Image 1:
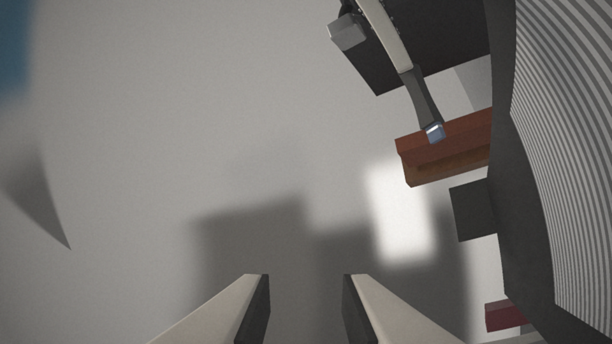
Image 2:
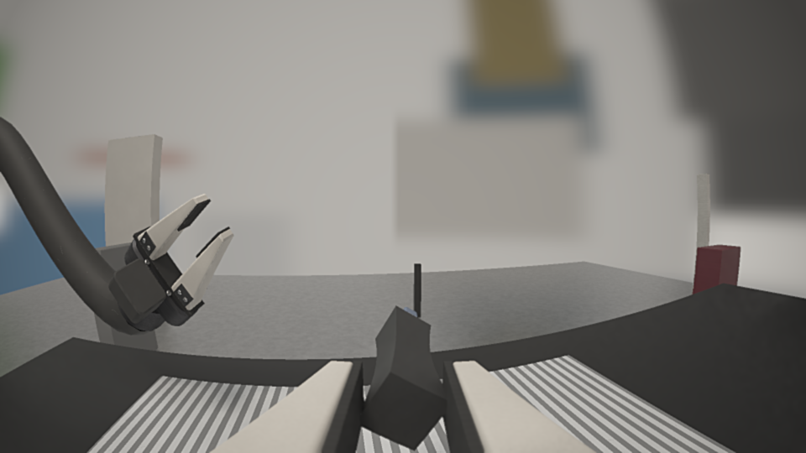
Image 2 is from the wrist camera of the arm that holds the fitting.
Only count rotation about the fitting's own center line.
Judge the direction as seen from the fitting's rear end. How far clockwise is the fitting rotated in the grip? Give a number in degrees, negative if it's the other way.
30.8
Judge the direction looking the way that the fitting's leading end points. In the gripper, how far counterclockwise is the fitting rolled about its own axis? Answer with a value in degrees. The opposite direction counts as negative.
-30.8
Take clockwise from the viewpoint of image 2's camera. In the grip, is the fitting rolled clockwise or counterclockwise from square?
Clockwise
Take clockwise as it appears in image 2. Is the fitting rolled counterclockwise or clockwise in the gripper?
Clockwise
